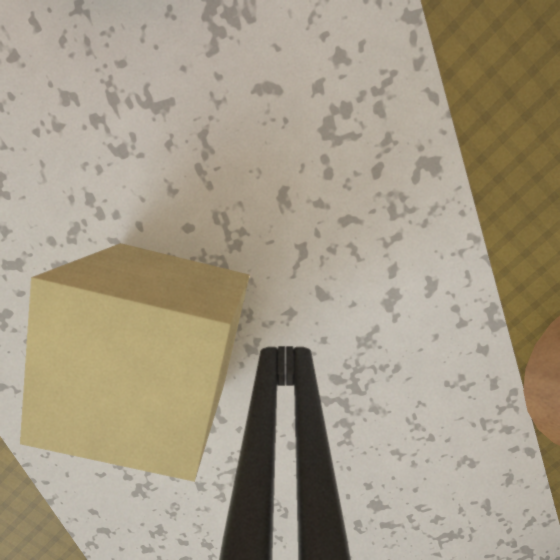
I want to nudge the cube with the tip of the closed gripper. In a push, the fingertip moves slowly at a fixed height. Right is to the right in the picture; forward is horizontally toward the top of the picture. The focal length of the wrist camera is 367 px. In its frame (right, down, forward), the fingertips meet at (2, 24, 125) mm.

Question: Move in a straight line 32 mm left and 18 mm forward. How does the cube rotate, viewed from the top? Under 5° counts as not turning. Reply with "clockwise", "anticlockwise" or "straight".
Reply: anticlockwise

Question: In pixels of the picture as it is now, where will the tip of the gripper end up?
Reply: (188, 301)

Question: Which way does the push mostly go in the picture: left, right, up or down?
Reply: left

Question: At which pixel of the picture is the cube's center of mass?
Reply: (152, 346)

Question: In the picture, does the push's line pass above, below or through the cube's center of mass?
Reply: Above it
